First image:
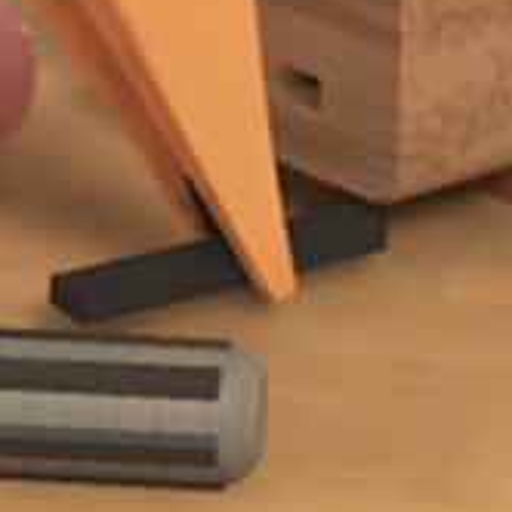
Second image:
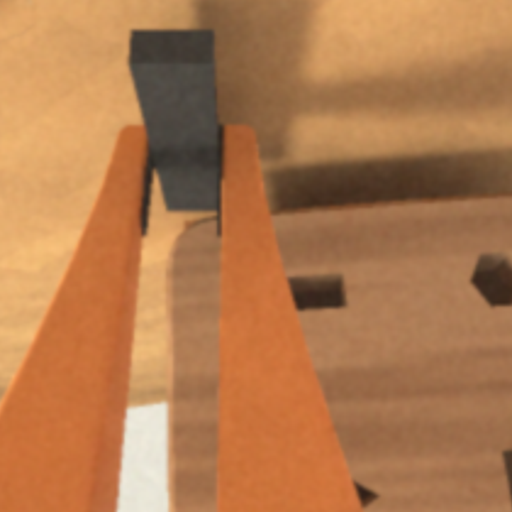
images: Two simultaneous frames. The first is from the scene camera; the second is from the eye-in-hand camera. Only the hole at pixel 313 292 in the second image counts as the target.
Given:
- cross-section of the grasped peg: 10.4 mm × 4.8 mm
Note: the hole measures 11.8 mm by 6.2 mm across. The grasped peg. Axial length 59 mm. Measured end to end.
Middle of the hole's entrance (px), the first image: (299, 87)
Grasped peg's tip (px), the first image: (369, 226)
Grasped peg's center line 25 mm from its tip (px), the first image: (245, 257)
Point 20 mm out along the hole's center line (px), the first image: (206, 111)
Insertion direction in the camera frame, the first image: [0.67, -0.23, 0.70]
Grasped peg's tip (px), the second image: (193, 199)
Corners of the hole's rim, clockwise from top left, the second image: (279, 277), (343, 272), (347, 307), (282, 312)
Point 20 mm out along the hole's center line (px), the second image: (311, 266)
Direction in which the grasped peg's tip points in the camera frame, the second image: [0.00, 0.45, 0.89]
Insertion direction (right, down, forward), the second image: [0.11, 0.45, 0.89]
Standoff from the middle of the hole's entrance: 2.0 mm
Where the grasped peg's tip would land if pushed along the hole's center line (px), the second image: (195, 202)
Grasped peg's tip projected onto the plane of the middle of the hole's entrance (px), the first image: (378, 224)
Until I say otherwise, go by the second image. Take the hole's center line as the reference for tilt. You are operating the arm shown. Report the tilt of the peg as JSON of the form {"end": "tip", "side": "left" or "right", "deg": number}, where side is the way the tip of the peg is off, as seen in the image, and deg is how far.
{"end": "tip", "side": "left", "deg": 6}
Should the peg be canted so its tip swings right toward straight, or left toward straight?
Right
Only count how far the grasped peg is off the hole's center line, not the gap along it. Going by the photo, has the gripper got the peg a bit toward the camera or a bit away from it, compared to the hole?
A bit away from the camera, 23.3 mm.
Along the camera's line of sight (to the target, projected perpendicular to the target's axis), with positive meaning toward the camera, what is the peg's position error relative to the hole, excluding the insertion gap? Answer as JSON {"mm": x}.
{"mm": -23.3}
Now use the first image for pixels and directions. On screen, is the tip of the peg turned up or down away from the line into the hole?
down
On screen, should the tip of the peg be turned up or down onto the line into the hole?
up
